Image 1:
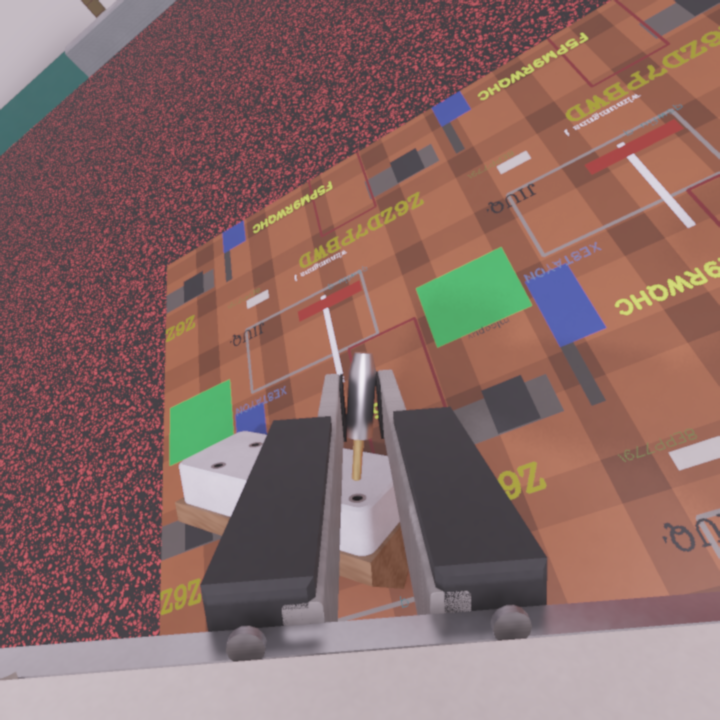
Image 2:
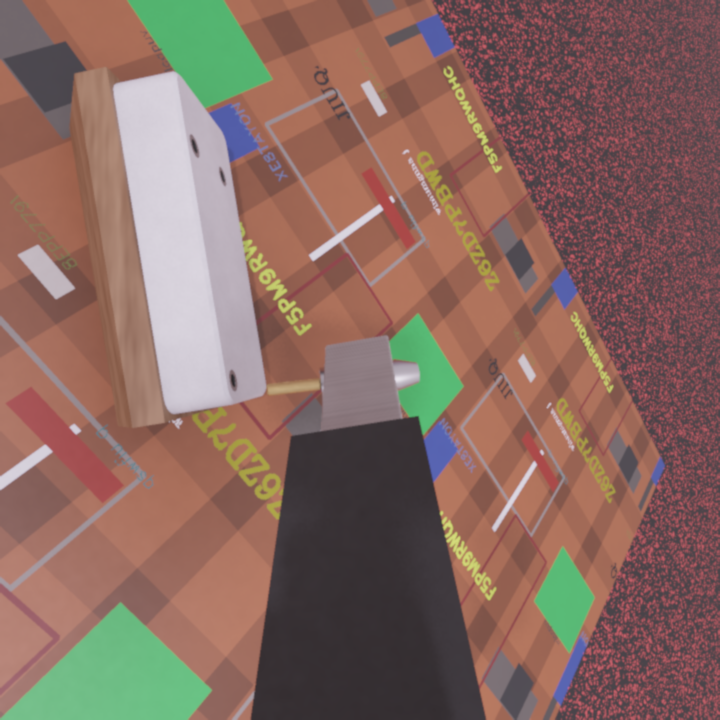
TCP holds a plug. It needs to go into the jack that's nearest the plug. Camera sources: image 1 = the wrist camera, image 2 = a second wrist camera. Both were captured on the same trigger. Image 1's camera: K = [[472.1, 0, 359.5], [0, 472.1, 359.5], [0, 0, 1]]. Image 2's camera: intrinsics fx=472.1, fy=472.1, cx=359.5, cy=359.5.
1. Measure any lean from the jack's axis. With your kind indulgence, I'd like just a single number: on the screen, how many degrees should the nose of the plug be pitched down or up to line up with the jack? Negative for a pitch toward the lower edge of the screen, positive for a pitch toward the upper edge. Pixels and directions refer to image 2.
-2.9°
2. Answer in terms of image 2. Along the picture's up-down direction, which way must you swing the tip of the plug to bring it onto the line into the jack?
Downward
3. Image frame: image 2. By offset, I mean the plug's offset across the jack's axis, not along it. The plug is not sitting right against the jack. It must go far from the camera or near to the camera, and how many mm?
Far from the camera, by 7.3 mm.
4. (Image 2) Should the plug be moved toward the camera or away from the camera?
away from the camera
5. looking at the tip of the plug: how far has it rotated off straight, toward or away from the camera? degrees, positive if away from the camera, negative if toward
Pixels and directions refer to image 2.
-9.5°
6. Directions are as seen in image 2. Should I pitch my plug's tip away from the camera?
Yes.
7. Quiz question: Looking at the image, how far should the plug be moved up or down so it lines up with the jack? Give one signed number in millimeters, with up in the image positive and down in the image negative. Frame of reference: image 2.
+5.1 mm
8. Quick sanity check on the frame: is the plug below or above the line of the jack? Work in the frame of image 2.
Below
